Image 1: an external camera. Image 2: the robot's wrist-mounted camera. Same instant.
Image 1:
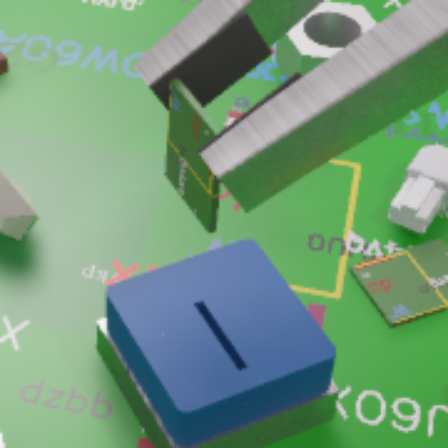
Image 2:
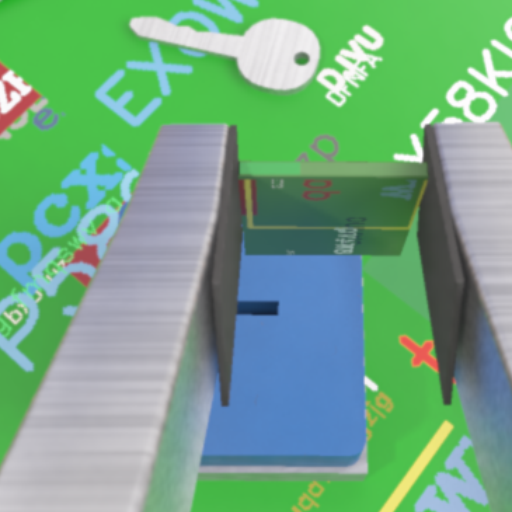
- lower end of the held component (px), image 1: (189, 203)
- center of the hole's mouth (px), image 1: (220, 334)
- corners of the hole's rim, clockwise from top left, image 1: (193, 303), (202, 300), (247, 367), (238, 370)
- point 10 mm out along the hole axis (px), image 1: (222, 309)
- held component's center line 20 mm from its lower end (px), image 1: (194, 144)
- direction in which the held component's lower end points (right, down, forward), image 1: [-0.02, 0.79, 0.62]
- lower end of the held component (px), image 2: (322, 249)
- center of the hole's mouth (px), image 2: (211, 307)
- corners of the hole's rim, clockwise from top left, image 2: (144, 300), (278, 300), (278, 315), (143, 314)
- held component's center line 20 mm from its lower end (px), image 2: (329, 202)
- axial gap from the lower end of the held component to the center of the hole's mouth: 31 mm
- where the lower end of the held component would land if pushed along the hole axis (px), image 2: (318, 305)
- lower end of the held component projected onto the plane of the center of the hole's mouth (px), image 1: (183, 284)
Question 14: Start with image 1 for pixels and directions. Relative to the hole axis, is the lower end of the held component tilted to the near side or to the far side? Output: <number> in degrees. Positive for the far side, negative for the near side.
-1.3
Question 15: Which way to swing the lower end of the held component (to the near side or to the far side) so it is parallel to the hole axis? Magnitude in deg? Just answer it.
1.3° to the far side
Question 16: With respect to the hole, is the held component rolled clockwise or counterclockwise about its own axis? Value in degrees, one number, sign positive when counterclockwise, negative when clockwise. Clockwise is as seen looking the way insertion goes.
0.4
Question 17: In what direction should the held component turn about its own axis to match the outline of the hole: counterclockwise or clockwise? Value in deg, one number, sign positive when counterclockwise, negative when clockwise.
-0.4
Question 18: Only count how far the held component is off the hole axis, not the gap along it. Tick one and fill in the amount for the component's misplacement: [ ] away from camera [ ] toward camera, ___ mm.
Away from camera, 16 mm
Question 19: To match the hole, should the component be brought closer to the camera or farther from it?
Closer
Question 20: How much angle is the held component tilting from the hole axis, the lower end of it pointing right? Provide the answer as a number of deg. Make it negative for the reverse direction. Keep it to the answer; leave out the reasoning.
-0.2
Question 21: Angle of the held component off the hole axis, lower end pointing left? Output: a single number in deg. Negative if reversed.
0.2
